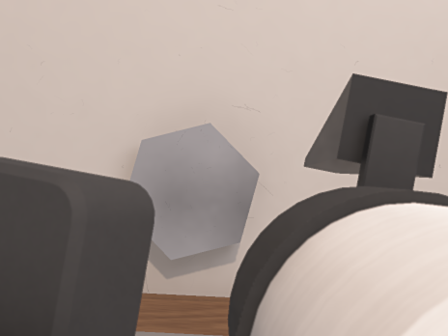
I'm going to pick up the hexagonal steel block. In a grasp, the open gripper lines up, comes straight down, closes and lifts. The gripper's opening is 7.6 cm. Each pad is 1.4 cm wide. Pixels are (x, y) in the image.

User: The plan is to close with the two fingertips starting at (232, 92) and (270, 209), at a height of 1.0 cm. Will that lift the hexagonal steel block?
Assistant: No
